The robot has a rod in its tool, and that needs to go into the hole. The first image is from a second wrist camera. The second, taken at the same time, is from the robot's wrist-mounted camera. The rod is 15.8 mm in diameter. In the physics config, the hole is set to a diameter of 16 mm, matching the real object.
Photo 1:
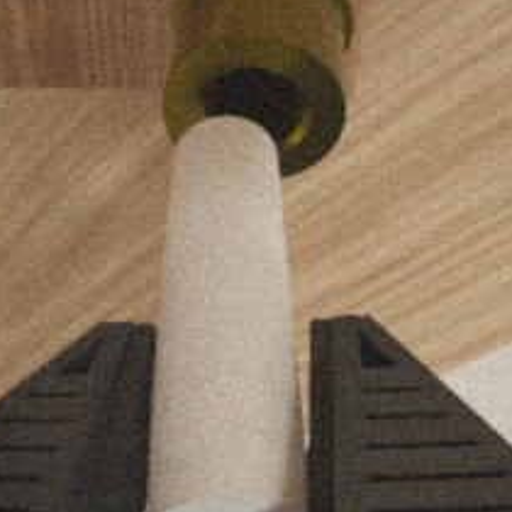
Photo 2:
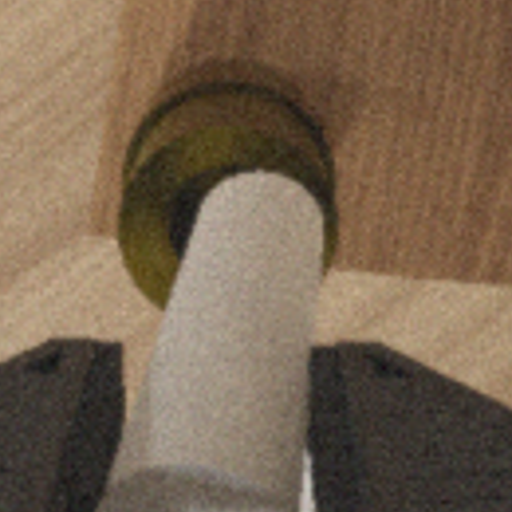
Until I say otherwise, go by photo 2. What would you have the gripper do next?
Tilt the rod's tail end 6 degrees right and 8 degrees to the near side, pivoting on its leading end. Shift the rod 4.1 mm left and 2.5 mm to the far side. Then push it straight in.
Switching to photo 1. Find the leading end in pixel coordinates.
[225, 161]
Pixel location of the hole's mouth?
[253, 114]
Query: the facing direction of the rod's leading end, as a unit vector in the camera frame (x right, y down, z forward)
[-0.12, -0.72, 0.68]
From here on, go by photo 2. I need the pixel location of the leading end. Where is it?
[260, 229]
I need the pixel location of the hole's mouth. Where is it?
[228, 231]
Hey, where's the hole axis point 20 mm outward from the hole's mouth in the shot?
[227, 276]
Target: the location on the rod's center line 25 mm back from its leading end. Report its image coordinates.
[241, 320]
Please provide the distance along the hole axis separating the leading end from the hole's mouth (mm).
8.1
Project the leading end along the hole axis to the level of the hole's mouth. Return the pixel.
[259, 212]
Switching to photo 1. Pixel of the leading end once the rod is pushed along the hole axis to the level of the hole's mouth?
[230, 128]
